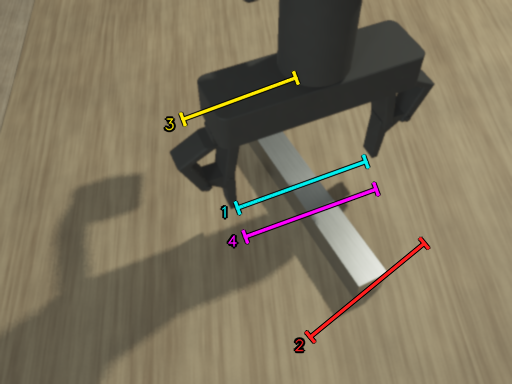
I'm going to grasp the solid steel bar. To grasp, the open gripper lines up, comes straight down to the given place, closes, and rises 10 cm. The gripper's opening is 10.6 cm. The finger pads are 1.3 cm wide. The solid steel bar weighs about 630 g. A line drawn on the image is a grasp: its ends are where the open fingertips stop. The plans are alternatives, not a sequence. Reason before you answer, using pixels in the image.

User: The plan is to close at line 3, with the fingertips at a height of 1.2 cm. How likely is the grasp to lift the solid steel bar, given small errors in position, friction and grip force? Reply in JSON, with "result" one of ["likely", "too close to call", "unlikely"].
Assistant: Open fingertips: [182, 119] and [295, 77]
Way in: clear.
Between the pads: nothing. They close 0.7 cm to the side of it.
Answer: {"result": "unlikely"}

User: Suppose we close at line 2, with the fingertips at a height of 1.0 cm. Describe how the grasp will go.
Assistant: Open fingertips: [310, 336] and [424, 243]
Way in: clear.
The fingers overlap it by 1.1 cm from their tips.
Width at the pads: 2.2 cm
Once gripped, the pads press on it about 5° from head-on.
Weight: about 630 g
Center of mass: [300, 188], 8.9 cm horizontally from the middle of where it's gripped
That's more twist than the pads can resist.
Answer: It swings in the fingers, since they grip too far from its center of mass.
